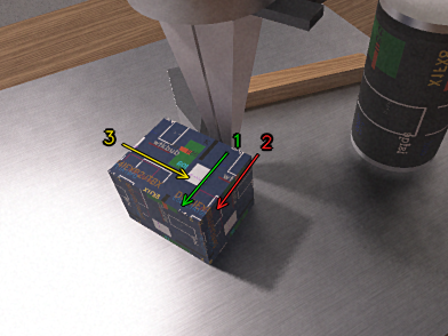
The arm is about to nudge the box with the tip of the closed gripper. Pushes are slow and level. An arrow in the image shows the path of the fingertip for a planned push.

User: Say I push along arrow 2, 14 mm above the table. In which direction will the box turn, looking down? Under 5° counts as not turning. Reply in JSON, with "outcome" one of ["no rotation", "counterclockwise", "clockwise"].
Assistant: {"outcome": "clockwise"}
